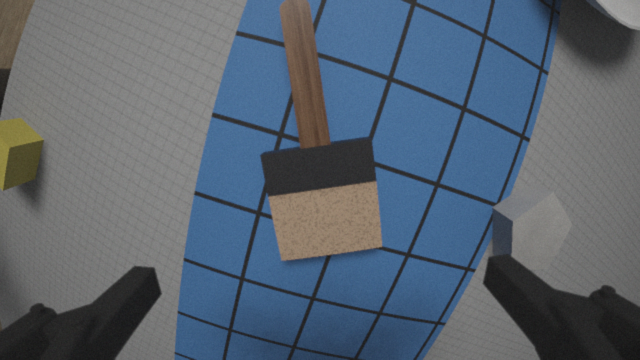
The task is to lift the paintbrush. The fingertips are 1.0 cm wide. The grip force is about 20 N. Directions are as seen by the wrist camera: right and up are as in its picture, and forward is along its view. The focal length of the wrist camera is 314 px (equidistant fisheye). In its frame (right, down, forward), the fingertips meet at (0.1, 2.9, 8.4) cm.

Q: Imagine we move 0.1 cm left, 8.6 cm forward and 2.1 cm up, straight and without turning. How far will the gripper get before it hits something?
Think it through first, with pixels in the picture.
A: Path of the gripper's tip: (322, 285) to (319, 195)
Height above the table: 12.1 cm to 3.2 cm
Nothing is in the way.
Answer: All the way
